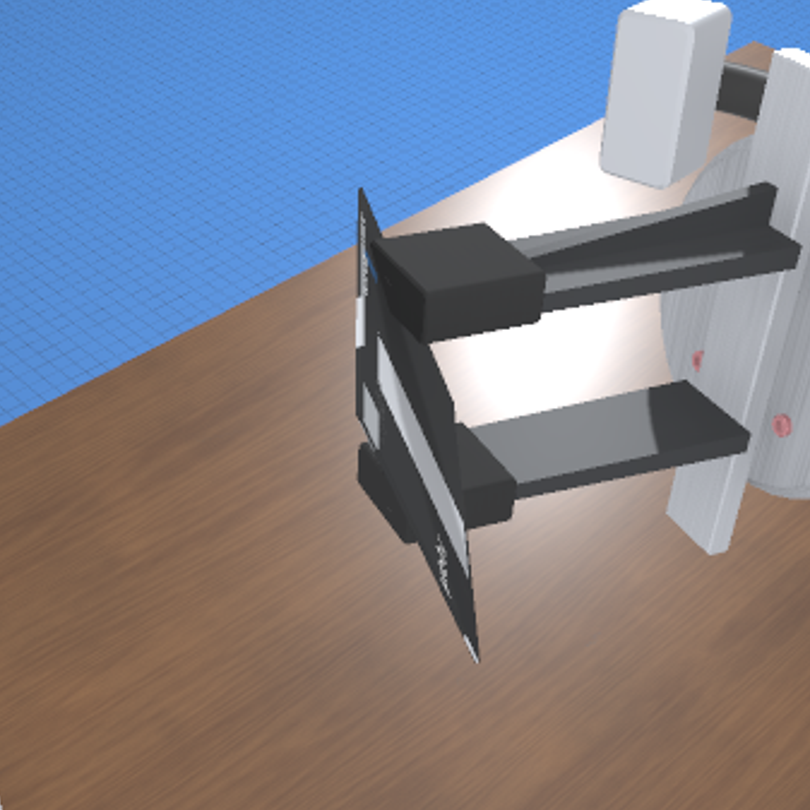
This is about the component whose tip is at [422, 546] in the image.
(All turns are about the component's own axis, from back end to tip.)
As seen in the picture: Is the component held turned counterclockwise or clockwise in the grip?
counterclockwise
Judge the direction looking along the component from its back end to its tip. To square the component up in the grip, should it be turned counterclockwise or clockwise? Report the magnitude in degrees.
25° counterclockwise
